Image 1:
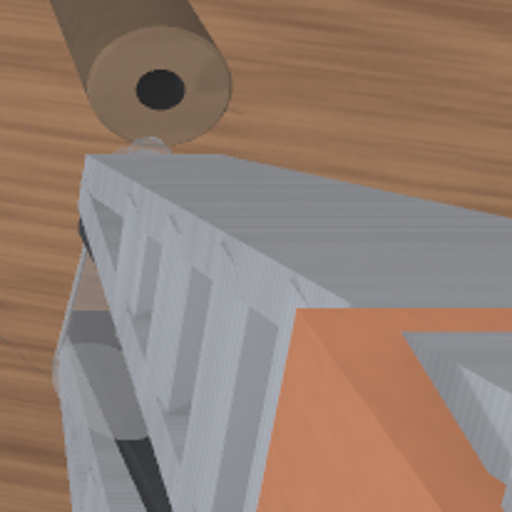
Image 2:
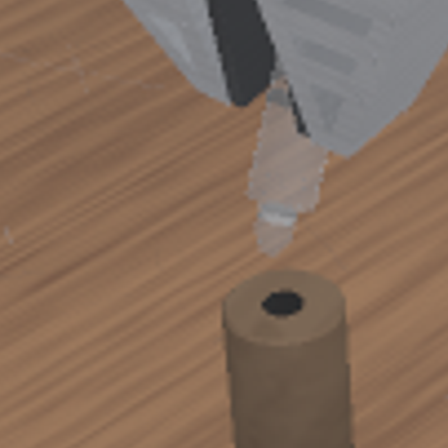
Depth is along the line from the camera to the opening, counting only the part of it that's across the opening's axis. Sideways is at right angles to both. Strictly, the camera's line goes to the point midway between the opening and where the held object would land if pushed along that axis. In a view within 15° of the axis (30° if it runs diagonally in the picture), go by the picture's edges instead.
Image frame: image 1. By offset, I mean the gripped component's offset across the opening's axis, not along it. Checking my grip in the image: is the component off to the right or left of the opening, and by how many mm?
Left, 2.6 mm
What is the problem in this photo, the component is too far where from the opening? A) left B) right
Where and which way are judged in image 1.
A
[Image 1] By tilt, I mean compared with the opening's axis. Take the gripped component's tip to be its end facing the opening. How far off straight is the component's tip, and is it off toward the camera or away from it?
12°, away from the camera
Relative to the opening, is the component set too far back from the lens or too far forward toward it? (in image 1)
Too far back from the lens, 1.9 mm.
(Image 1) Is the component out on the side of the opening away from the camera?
Yes
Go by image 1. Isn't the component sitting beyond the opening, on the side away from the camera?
Yes
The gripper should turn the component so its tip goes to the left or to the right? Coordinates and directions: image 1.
So the tip goes to the left.
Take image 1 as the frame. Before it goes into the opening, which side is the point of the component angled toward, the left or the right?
It's angled toward the right.
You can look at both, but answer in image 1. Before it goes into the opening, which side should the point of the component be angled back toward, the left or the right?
It should be angled back toward the left.
